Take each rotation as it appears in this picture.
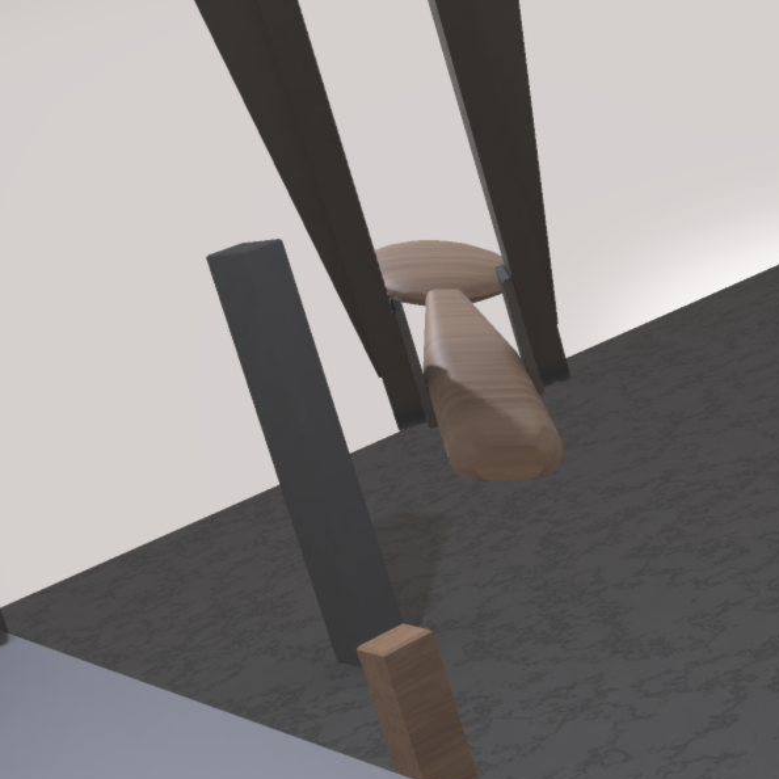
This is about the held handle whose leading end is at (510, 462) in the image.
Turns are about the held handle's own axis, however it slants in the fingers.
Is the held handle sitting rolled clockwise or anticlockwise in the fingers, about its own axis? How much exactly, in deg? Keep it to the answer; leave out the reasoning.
clockwise, 16 degrees
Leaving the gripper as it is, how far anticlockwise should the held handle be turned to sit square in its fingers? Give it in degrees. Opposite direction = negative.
+16
